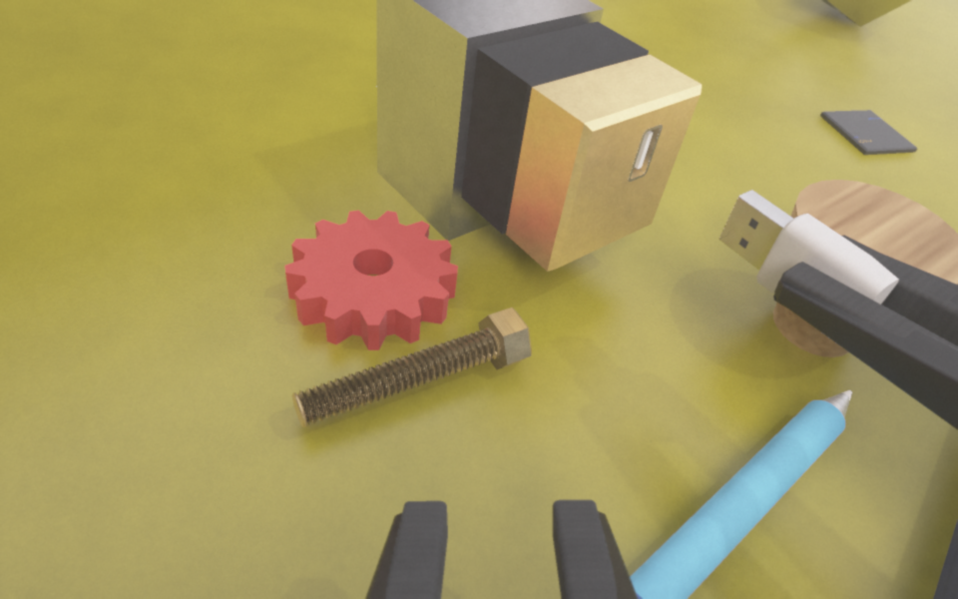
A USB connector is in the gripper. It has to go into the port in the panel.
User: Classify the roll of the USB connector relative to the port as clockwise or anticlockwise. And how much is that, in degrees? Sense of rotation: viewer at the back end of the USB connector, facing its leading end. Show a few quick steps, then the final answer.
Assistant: Across its leading end, its midline runs from [724, 236] to [745, 192]
Matched to the port, that would run from [723, 236] to [745, 191]
So it's rolled about 2° anticlockwise
Final answer: Anticlockwise, 2 degrees
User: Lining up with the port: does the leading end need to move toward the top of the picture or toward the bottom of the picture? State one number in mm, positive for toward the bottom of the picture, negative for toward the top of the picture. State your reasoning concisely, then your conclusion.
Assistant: Leading end at [734, 214], port at [644, 153]
Gap along the axis ≈ 26.2 mm
Pushed straight in, it lands at [645, 153]
Its miss has a component of 0.1 px toward the top of the picture
Scale that way ≈ 4.5 px/mm
Offset = 0.1 / 4.5 = 0.0 mm
Final answer: 0.0
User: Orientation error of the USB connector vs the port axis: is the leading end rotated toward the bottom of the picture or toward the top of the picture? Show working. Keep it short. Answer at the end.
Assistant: Leading end at [734, 214]
10 mm back along its center line: [771, 242]
If it were straight, that would be at [773, 241]
The difference has a component of 1.4 px toward the bottom of the picture
At about 5.14 px/mm, that's 1.4 / 5.14 = 0.3 mm
Its back end leans asin(0.3 / 10) = 2° that way, so its leading end points toward the top of the picture
Final answer: Up
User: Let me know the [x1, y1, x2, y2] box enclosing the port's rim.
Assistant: [629, 126, 660, 179]
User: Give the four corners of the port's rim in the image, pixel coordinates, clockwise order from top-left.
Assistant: [645, 132], [660, 126], [644, 173], [629, 179]
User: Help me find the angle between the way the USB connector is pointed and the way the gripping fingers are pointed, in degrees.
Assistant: 7 degrees
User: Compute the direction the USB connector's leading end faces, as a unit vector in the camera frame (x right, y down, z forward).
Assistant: [-0.57, -0.63, 0.53]
